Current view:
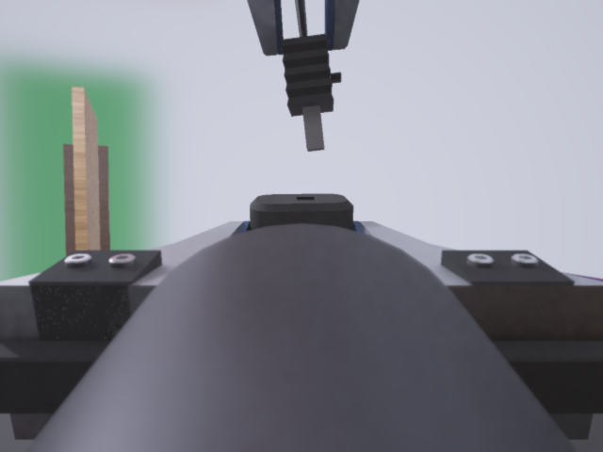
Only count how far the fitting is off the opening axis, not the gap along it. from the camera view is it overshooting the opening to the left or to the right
to the right
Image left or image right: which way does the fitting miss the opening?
Image right
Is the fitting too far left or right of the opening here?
right
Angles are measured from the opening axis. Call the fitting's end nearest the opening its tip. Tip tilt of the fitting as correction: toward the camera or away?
As correction, the tip should be tilted 13° away from the camera.
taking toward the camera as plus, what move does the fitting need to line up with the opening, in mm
-12.3 mm
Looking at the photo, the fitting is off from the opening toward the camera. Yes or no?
Yes
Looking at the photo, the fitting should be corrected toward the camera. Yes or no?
No
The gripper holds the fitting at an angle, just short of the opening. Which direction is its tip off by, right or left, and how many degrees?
Right, 6 degrees
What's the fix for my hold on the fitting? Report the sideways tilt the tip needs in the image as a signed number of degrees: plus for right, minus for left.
-6°
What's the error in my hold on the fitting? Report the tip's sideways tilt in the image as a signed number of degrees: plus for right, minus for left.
6°
